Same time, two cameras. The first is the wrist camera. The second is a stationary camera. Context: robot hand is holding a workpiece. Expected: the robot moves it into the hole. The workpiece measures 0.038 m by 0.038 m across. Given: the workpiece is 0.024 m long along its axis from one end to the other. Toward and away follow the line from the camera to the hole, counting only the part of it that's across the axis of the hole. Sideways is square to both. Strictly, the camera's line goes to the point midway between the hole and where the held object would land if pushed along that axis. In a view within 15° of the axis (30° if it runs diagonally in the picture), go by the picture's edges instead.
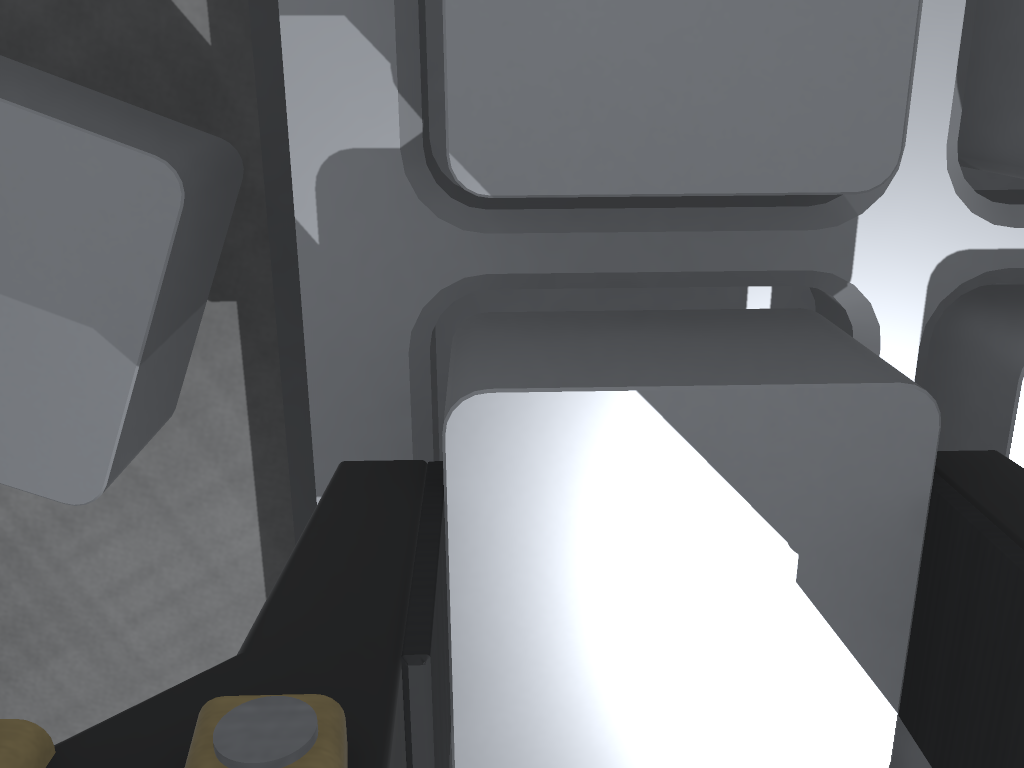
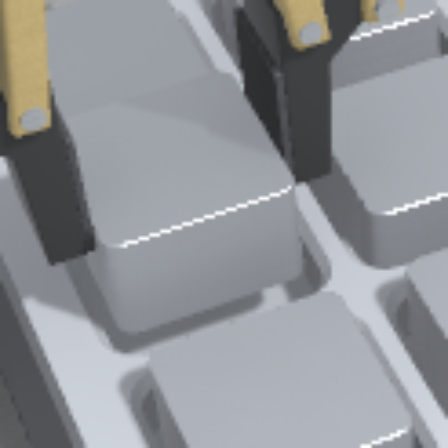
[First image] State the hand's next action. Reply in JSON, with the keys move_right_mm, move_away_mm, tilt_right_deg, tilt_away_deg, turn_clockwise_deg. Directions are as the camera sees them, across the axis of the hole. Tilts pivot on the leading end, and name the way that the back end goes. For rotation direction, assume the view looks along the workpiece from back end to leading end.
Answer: {"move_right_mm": 0.0, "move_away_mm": 1.0, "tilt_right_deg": 0, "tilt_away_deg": 0, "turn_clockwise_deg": 0}
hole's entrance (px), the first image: (640, 494)
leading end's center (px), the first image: (637, 486)
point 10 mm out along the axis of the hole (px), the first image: (656, 538)
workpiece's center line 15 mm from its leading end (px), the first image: (663, 556)
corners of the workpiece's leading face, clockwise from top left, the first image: (450, 312), (835, 307), (800, 639), (459, 647)
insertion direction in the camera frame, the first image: [-0.03, -0.31, 0.95]
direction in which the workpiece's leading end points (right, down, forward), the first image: [-0.03, -0.31, 0.95]
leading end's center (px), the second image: (184, 243)
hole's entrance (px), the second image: (187, 246)
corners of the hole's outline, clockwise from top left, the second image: (49, 211), (251, 145), (331, 282), (118, 356)
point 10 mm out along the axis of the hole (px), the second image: (181, 210)
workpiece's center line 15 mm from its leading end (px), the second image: (175, 188)
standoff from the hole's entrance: 0.2 mm
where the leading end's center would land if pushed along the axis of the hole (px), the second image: (184, 243)
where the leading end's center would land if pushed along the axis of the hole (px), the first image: (636, 485)
